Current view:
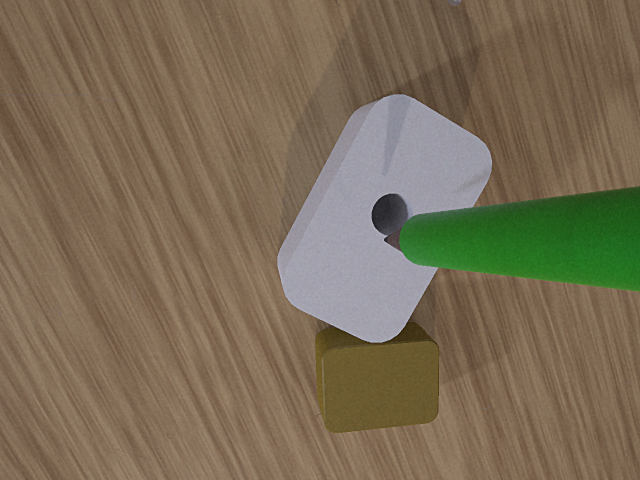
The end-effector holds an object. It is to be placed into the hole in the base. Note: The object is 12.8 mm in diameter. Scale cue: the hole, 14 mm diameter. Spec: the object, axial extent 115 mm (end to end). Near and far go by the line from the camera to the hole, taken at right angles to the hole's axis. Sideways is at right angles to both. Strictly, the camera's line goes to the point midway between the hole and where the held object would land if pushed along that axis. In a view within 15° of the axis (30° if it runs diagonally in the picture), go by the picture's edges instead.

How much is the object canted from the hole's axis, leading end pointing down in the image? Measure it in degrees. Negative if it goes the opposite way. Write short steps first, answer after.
Leading end at (385, 239)
50 mm back along its center line: (471, 239)
If it were straight, that would be at (452, 283)
The difference has a component of 48.1 px up in the image
At about 5.03 px/mm, that's 48.1 / 5.03 = 9.6 mm
Its back end leans asin(9.6 / 50) = 11° that way, so its leading end points down in the image
Answer: +11
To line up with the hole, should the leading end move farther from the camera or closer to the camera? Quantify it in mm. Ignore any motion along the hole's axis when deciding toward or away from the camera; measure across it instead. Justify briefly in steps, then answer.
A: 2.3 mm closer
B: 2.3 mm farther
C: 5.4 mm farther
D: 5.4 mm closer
Leading end at (385, 239), hole at (392, 214)
Gap along the axis ≈ 13.3 mm
Pushed straight in, it lands at (375, 232)
Its miss has a component of 6.7 px closer to the camera
Scale that way ≈ 2.96 px/mm
Offset = 6.7 / 2.96 = 2.3 mm
Answer: B
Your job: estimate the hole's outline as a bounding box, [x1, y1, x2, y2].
[371, 193, 413, 236]
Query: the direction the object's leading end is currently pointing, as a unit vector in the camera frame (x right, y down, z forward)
[-0.21, -0.02, 0.98]
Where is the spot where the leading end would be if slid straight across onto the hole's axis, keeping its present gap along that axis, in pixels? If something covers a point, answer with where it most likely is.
(405, 220)
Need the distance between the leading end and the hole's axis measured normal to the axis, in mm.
8.0 mm
